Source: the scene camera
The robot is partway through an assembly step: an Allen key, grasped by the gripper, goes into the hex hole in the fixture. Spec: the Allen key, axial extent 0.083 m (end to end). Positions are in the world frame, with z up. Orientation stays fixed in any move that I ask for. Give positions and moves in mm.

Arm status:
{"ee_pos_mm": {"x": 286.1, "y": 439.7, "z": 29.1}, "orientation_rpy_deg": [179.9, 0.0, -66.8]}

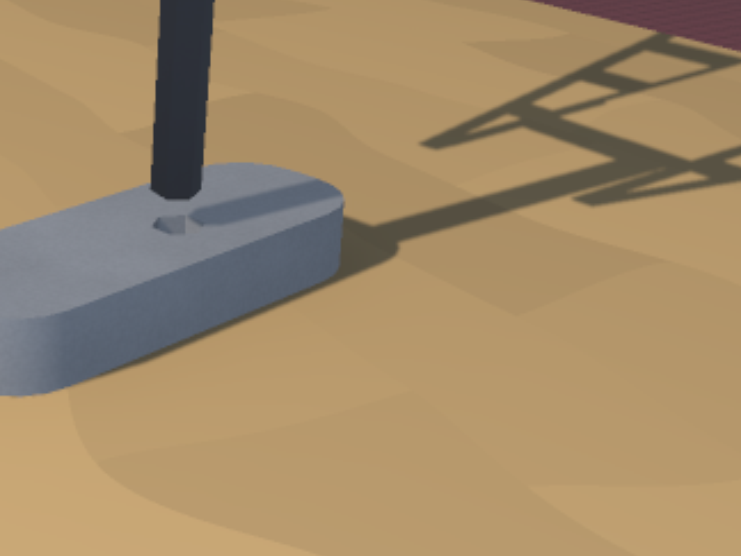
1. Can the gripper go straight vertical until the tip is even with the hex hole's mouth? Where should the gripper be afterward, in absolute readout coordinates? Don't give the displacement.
{"x": 286.1, "y": 439.7, "z": 23.4}
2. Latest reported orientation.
[179.9, 0.0, -66.8]
